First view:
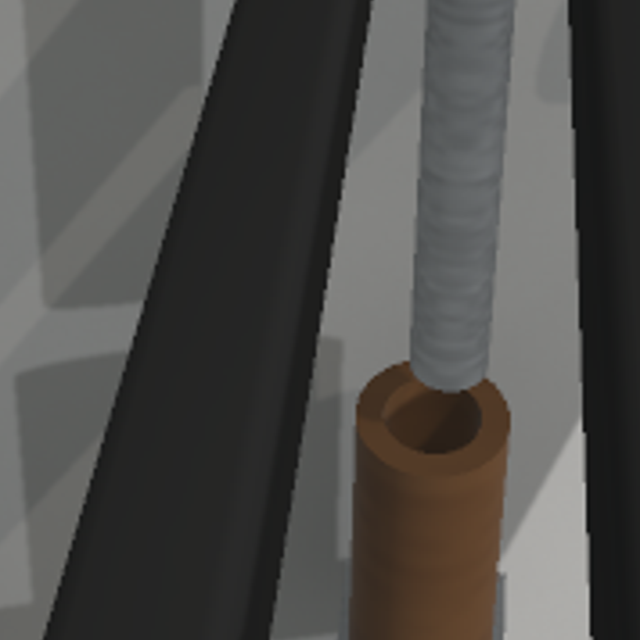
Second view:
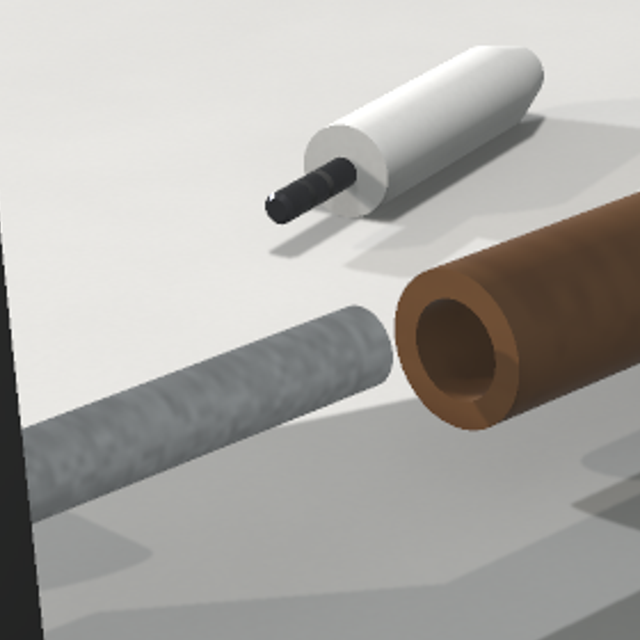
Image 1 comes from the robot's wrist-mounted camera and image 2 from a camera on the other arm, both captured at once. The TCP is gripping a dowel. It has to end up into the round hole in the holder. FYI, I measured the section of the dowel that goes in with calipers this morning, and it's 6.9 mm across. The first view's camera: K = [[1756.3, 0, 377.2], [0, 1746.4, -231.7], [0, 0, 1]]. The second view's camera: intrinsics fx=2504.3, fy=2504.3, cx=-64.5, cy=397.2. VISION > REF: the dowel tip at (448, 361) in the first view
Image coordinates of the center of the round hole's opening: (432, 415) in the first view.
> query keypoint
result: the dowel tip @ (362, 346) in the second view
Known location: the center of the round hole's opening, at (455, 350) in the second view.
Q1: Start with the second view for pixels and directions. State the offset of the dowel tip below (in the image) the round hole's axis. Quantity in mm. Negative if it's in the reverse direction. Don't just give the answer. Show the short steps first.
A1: Leading end at (362, 346), round hole at (455, 350)
Gap along the axis ≈ 9.5 mm
Pushed straight in, it lands at (445, 314)
Its miss has a component of 37.0 px toward the top of the picture
Scale that way ≈ 12.05 px/mm
Offset = 37.0 / 12.05 = 3.1 mm
So: -3.1
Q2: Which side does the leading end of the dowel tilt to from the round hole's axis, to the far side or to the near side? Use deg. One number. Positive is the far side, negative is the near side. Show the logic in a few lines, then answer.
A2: If it were straight, the dowel would be seen about 50° from end-on
It's seen about 50° from end-on
Its tail end leans 50 - 50 = 0°
So: 0
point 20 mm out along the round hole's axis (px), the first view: (442, 244)
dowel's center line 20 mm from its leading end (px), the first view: (460, 178)
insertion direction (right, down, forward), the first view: [-0.03, 0.90, 0.44]
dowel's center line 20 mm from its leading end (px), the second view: (175, 418)
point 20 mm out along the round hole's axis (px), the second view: (277, 420)
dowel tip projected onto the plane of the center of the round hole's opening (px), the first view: (443, 441)
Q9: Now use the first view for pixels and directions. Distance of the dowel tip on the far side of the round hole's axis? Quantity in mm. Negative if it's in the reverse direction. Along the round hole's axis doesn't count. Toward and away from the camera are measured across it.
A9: -2.9
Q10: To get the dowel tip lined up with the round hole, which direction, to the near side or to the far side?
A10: far side
